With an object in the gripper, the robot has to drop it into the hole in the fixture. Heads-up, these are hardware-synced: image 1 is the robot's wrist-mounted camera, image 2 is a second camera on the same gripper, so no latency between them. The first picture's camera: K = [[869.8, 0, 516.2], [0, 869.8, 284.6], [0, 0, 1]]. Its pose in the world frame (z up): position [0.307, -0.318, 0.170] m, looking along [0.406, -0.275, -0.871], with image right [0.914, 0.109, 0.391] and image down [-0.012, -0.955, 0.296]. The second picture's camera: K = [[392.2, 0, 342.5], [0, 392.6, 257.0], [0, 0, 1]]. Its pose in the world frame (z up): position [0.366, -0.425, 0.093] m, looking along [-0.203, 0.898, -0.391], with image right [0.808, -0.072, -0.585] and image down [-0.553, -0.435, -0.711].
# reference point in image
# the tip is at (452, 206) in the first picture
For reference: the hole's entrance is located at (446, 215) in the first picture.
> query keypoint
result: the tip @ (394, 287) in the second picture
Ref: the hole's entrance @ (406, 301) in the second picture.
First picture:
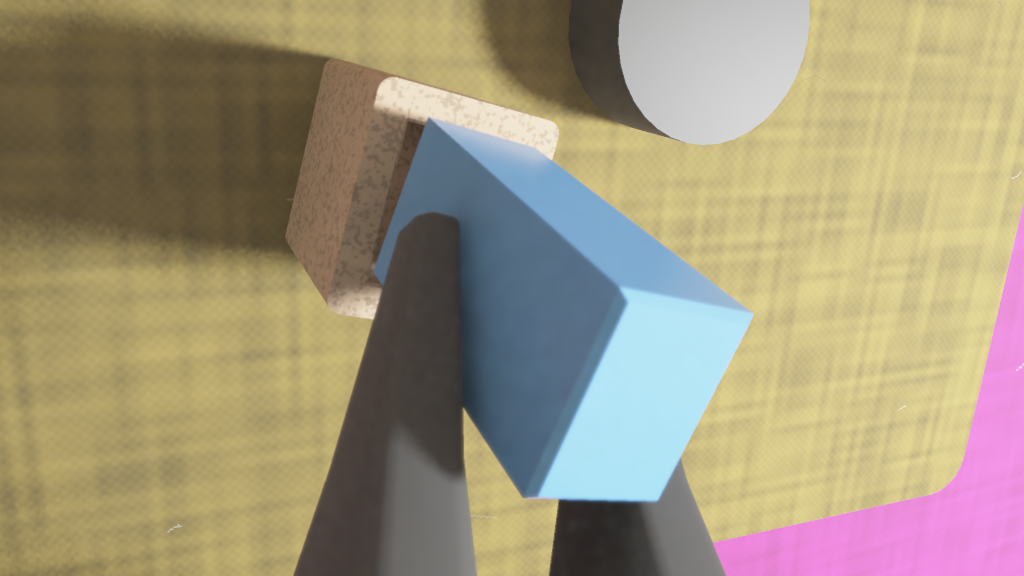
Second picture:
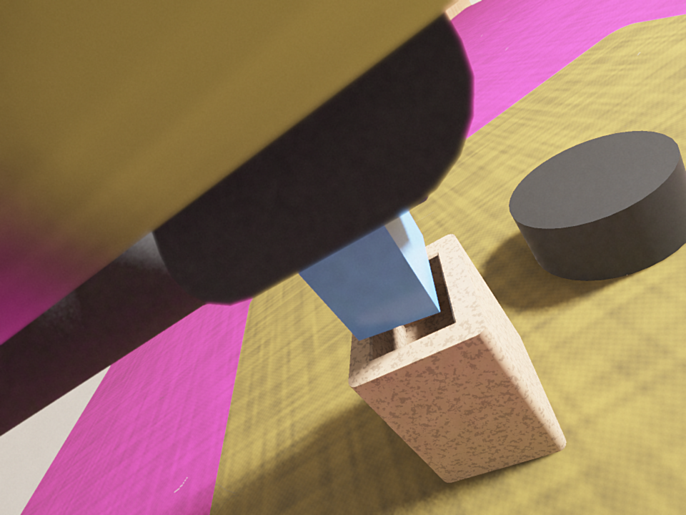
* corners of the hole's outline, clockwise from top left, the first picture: (409, 121), (521, 150), (479, 301), (368, 282)
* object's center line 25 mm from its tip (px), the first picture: (520, 279)
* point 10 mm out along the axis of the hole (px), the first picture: (467, 230)
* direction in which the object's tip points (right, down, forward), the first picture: [-0.42, -0.46, 0.78]
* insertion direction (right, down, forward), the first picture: [-0.39, -0.30, 0.87]
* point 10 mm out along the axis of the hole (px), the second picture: (383, 272)
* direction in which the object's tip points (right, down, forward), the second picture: [0.51, 0.66, 0.55]
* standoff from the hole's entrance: 3.7 mm
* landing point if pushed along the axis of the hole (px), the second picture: (403, 297)
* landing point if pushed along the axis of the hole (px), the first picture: (444, 201)

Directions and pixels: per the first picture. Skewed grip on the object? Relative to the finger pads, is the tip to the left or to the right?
left

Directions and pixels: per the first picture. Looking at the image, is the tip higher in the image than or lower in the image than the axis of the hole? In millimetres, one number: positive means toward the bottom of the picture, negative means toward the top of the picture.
-2.4

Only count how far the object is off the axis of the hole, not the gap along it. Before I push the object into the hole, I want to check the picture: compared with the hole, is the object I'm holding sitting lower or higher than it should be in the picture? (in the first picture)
higher

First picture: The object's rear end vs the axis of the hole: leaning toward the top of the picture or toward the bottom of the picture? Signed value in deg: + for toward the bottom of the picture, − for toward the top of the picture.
+10

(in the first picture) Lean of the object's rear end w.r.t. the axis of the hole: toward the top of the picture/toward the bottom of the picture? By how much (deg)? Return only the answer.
10° down

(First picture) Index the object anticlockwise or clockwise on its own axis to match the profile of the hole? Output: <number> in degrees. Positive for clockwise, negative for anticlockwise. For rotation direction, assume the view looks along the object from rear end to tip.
-2

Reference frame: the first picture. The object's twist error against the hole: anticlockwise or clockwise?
The twist error is clockwise.

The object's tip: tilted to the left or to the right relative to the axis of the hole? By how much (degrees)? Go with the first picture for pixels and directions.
2° left

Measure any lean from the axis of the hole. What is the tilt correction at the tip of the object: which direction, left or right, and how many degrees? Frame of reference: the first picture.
Right, 2°

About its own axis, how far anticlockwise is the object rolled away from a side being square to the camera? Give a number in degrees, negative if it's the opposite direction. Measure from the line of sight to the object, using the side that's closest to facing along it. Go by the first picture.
+30
